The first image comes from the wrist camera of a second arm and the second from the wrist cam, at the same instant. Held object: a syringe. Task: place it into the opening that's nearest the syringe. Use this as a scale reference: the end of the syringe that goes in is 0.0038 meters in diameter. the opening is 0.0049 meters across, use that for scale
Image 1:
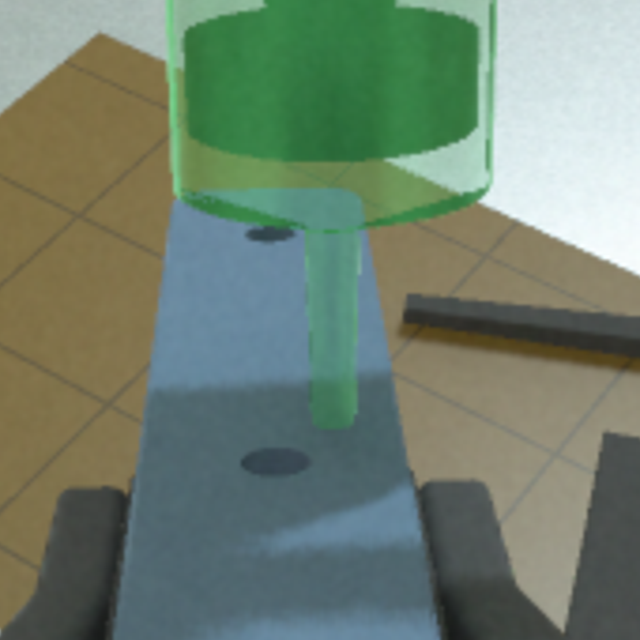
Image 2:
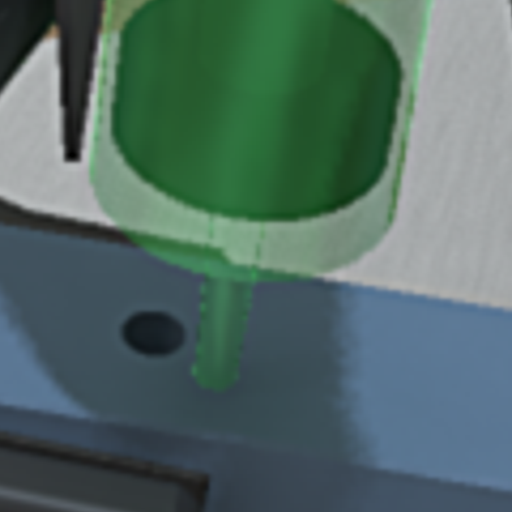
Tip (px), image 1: (333, 420)
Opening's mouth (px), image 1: (275, 461)
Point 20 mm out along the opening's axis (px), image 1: (270, 178)
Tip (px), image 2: (215, 374)
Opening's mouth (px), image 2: (153, 333)
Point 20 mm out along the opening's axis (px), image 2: (182, 109)
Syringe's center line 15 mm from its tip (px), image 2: (239, 206)
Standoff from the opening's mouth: 0.8 mm
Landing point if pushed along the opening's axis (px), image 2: (213, 383)
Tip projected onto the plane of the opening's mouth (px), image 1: (333, 431)

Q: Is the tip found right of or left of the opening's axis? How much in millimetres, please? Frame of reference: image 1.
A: 4.0 mm right

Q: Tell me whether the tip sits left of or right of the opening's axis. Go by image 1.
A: Right

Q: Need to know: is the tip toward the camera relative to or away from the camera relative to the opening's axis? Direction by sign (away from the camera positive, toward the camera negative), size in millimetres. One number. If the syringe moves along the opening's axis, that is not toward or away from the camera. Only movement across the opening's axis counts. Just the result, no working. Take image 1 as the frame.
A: 5.1

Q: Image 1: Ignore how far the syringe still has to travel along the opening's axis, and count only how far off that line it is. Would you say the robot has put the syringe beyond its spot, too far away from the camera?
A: Yes

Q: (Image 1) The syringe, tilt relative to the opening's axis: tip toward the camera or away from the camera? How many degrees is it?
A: 0°

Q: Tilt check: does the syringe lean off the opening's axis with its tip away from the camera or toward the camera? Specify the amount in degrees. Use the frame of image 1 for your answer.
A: 0°

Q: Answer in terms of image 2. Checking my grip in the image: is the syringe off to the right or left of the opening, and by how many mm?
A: Right, 4.8 mm

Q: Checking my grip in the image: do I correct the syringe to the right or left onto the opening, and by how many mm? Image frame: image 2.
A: Left, 4.8 mm
